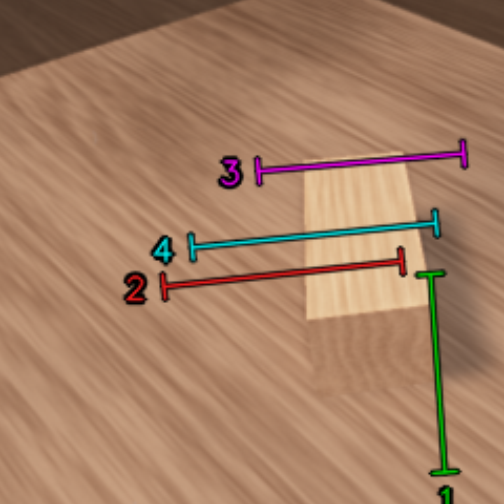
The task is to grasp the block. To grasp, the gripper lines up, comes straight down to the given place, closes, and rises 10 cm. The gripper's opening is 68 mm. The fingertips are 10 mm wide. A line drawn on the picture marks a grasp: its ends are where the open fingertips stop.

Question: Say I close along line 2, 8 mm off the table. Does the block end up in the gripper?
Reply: No
